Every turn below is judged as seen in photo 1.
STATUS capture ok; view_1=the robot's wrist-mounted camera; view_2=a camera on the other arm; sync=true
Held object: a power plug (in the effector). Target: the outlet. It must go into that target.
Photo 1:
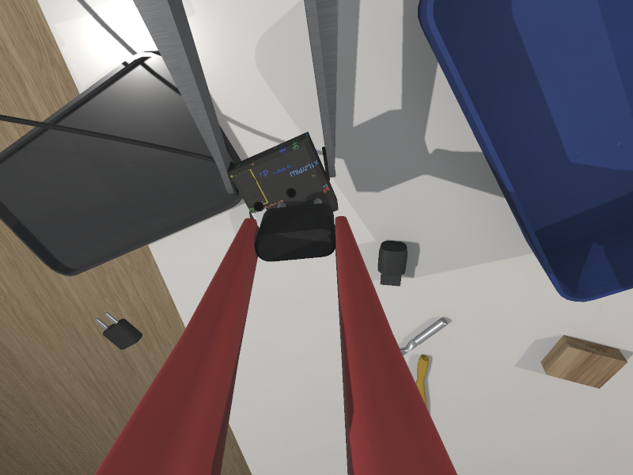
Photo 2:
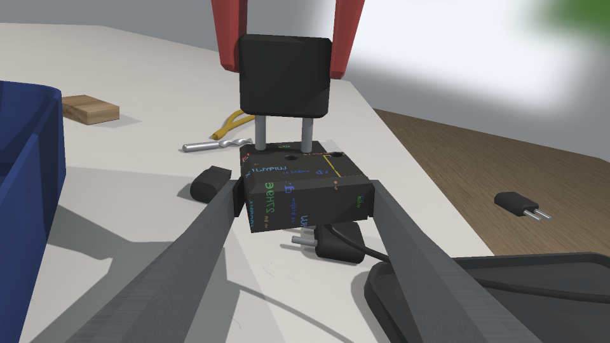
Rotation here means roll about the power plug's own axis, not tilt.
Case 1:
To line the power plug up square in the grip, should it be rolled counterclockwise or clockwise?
Clockwise
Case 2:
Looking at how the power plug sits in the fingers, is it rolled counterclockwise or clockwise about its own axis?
Counterclockwise
